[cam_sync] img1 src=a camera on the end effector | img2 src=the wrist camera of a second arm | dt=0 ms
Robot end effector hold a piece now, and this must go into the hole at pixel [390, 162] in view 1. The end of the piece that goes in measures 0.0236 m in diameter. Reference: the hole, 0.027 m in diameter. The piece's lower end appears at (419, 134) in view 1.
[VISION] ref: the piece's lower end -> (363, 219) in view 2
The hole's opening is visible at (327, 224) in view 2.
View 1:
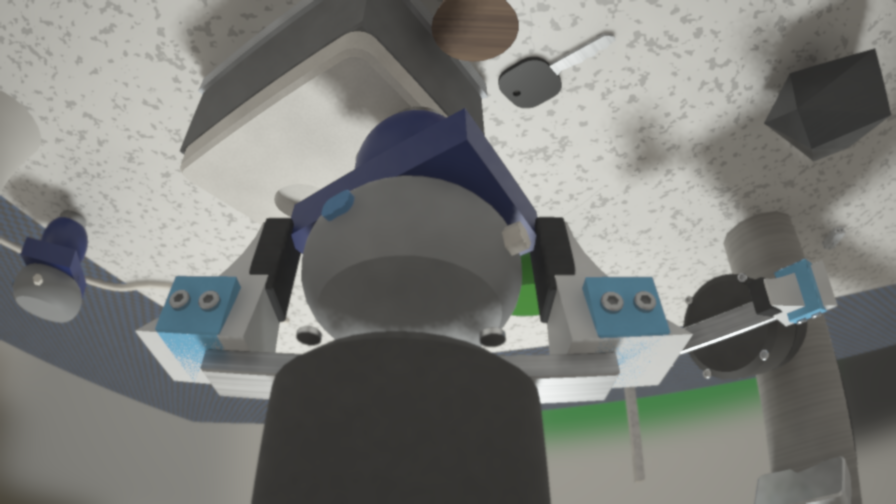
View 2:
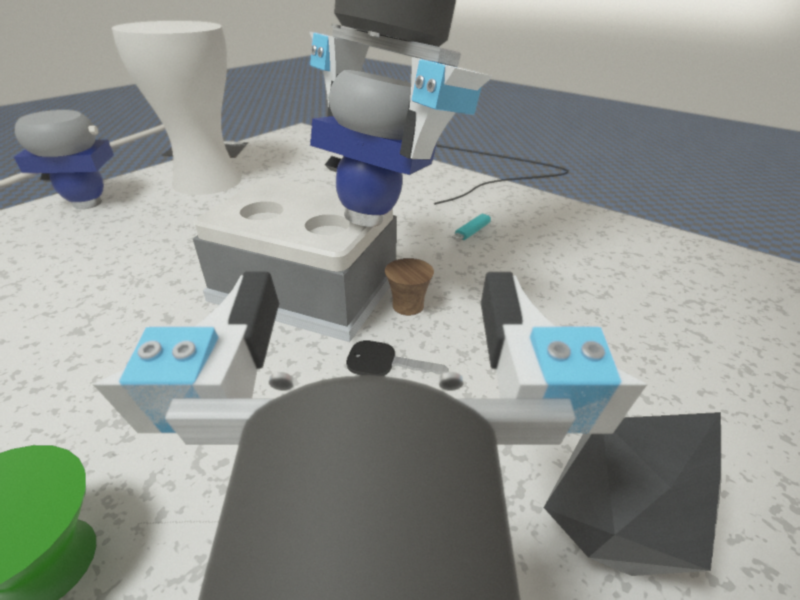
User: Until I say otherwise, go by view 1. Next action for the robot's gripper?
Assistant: Tilt the piece's back end 12.7 degrees away from the camera, pivoting on its tip. Move the piece 9.7 mm left and 19.4 mm away from the camera. Then guide it straight in.
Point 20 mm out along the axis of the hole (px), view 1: (387, 205)
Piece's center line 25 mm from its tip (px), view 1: (416, 179)
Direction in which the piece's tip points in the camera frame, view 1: [0.00, -0.74, 0.67]
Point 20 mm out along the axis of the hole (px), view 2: (324, 192)
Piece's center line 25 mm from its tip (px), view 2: (369, 178)
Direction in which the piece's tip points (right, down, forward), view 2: [-0.20, 0.85, 0.49]
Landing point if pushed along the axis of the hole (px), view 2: (363, 223)
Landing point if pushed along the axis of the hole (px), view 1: (419, 128)
